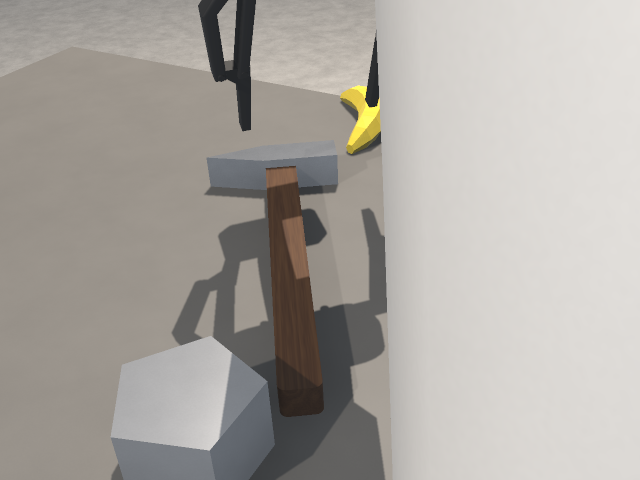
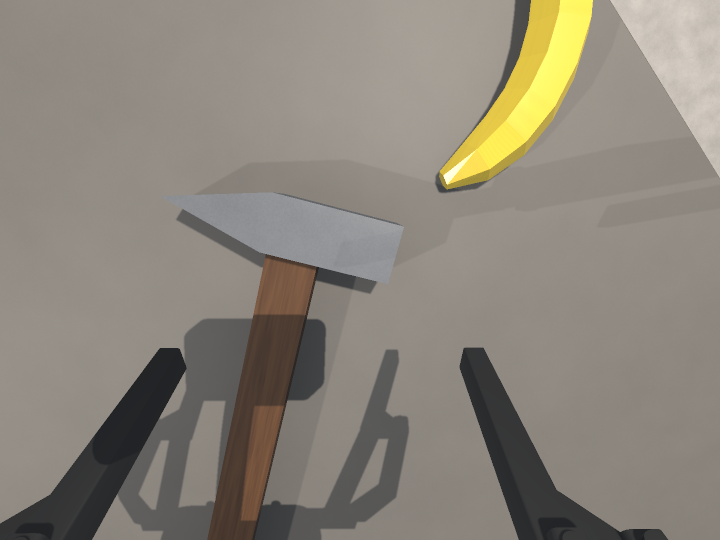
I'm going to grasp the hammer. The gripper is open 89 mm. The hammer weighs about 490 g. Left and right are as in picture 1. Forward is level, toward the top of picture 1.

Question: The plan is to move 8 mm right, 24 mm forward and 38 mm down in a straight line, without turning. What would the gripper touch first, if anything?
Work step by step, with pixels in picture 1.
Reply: Path of the gripper's tip: (309, 114) to (322, 145)
Height above the table: 71 mm to 33 mm
Nothing is in the way.
Answer: Nothing
